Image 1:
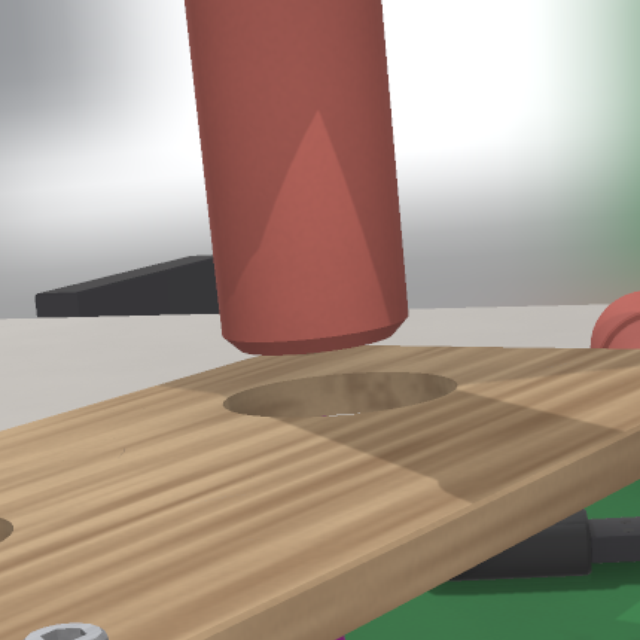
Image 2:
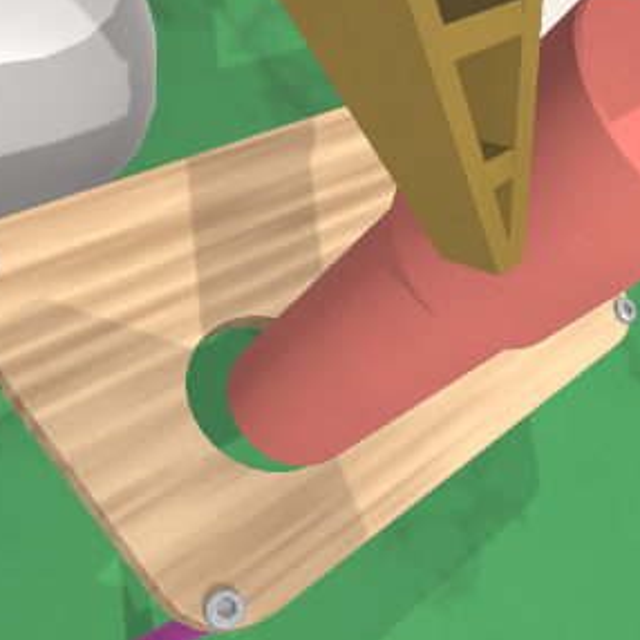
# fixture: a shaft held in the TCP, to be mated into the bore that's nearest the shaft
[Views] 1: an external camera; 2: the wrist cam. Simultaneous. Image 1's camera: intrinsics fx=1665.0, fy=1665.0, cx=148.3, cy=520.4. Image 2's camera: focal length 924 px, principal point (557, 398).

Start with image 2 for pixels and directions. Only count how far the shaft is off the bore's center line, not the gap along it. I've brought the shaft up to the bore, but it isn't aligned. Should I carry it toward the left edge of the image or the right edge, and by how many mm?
The left edge, 2 mm

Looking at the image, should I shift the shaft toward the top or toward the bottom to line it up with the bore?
Shift it toward the top of the image.

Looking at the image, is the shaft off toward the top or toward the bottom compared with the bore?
It's off toward the bottom of the image.

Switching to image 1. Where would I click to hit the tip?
(316, 340)

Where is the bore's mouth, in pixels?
(339, 393)

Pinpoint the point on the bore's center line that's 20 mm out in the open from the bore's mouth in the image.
(326, 230)

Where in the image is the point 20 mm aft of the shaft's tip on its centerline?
(300, 179)

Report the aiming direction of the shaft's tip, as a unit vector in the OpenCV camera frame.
[0.12, 0.96, 0.24]

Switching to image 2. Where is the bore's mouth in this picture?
(271, 392)

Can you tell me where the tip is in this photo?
(291, 402)

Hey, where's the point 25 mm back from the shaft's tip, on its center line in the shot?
(361, 348)

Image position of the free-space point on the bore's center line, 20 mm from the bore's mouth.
(319, 349)

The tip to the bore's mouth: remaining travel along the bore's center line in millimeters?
6 mm

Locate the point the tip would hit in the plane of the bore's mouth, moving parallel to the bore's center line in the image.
(277, 414)

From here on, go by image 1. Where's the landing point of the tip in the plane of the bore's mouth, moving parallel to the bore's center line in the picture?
(320, 390)

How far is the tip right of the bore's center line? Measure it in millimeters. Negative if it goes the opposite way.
-2

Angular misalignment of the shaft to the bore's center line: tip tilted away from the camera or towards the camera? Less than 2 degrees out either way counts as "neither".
neither
